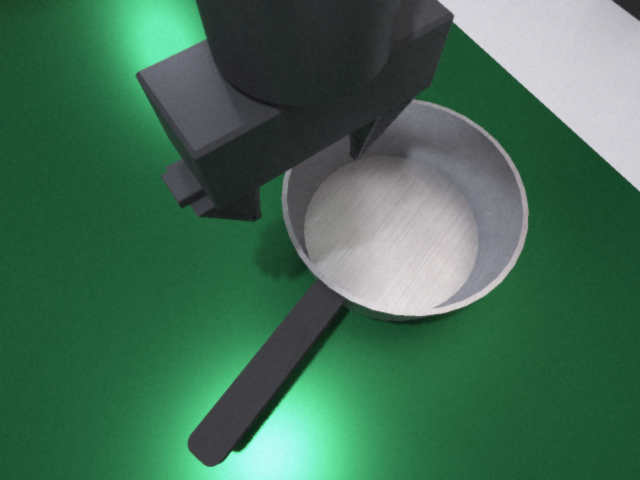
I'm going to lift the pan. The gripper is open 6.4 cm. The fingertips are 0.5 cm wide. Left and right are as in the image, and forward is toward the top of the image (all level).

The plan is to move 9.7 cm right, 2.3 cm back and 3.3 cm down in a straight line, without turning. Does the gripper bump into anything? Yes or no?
No
